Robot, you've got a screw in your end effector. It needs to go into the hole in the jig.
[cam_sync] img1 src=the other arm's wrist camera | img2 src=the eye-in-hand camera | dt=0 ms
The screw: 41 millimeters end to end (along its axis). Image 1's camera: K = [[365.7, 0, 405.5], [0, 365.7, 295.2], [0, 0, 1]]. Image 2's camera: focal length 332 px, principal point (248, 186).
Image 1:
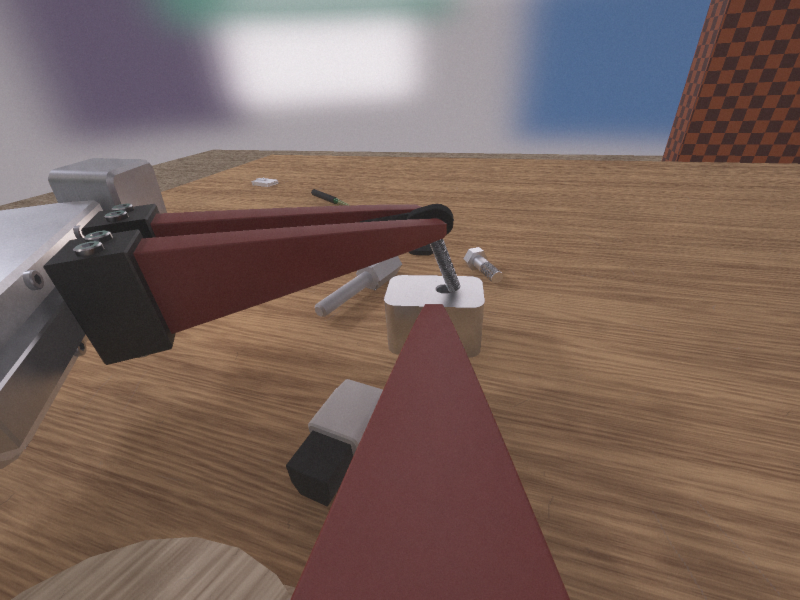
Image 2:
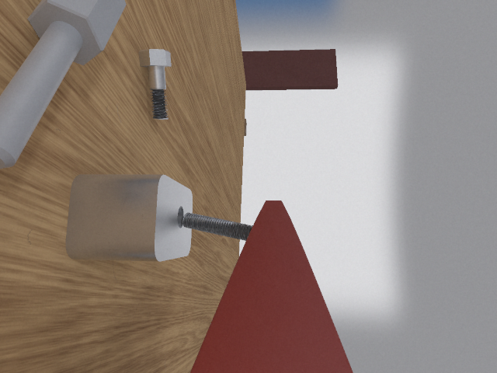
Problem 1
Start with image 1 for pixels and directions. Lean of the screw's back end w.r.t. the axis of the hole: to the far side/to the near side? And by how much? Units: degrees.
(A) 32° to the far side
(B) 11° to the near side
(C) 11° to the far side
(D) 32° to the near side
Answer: B
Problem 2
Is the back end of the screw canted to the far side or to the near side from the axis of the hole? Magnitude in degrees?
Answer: 11° to the near side
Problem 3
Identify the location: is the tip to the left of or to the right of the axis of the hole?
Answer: Right
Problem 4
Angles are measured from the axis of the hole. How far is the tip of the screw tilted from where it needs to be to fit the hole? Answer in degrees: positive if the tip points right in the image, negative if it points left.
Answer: +17°
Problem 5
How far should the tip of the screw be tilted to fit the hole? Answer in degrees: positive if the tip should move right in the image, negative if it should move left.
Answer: -17°
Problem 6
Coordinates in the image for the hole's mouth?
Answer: (444, 288)
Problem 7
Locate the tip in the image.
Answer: (454, 287)
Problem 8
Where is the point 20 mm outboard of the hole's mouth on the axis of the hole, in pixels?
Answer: (444, 248)
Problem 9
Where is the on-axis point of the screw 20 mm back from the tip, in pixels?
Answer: (440, 252)
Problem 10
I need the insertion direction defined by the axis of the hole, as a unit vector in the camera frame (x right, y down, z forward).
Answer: [0.04, 0.85, 0.52]
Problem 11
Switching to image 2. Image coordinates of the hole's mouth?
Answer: (180, 217)
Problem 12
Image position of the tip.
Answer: (186, 219)
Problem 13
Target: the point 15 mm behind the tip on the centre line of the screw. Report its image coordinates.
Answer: (220, 227)
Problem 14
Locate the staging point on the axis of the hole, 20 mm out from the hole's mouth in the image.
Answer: (234, 217)
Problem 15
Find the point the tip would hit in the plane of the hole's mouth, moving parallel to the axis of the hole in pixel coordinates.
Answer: (183, 219)
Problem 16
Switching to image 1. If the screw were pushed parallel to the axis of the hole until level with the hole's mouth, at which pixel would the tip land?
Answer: (454, 289)
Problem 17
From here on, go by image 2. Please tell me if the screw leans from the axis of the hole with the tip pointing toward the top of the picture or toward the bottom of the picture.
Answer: Up
